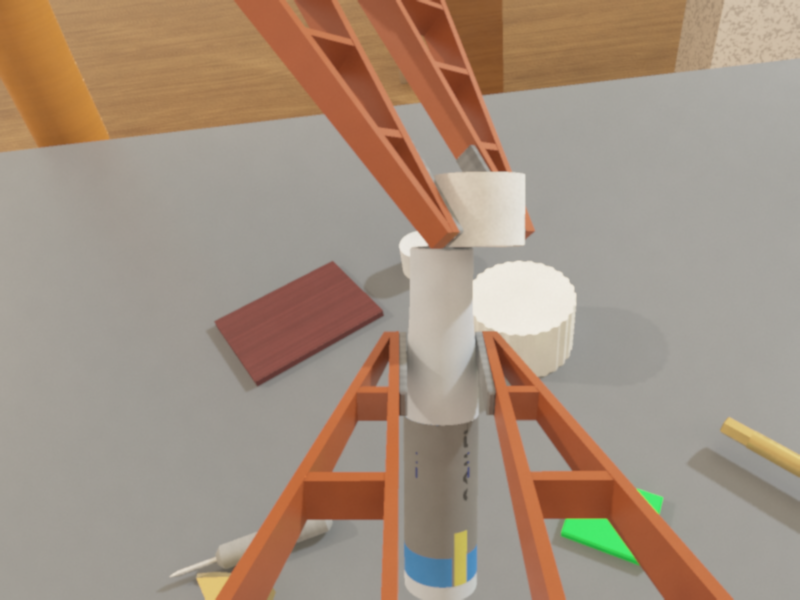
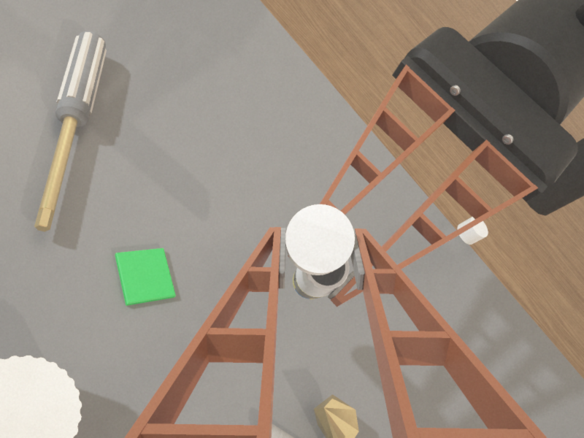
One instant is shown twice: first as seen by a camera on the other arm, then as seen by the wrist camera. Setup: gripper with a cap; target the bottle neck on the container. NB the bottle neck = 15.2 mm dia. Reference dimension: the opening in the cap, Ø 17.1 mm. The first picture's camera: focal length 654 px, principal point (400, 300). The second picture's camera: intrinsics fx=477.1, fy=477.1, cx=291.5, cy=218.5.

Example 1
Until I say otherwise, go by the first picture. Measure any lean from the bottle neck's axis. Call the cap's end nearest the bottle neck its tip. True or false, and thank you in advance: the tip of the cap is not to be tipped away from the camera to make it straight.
False
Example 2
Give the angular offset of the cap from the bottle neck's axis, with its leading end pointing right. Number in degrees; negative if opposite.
0
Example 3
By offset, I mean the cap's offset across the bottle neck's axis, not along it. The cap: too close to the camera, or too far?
Too close
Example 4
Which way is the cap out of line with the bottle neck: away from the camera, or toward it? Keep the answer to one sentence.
It is out of line toward the camera.
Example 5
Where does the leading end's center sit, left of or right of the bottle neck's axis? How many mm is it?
8.4 mm right
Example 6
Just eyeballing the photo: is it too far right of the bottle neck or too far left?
It's too far right.
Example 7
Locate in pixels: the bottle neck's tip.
(441, 247)
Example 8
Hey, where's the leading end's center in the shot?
(477, 245)
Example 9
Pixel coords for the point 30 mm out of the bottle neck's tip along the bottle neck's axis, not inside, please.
(442, 117)
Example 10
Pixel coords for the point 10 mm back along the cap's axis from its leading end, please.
(477, 202)
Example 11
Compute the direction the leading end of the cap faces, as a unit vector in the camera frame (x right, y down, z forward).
[0.01, 0.99, 0.11]
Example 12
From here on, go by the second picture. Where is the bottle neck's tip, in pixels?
(327, 267)
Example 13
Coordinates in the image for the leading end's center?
(317, 243)
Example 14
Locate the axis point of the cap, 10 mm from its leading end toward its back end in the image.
(318, 240)
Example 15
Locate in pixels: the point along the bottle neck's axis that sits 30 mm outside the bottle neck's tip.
(338, 258)
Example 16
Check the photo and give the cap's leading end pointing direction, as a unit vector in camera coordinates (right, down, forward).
[-0.01, 0.16, 0.99]
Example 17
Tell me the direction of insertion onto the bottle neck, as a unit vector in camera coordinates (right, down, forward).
[-0.03, 0.18, 0.98]
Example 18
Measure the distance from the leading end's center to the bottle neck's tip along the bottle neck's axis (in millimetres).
0.5
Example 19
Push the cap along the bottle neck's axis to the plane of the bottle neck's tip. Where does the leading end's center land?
(317, 244)
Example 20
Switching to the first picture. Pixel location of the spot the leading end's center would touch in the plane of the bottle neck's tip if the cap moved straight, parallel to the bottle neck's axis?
(477, 248)
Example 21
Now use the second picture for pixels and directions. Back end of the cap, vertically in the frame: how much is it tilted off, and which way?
2°, down
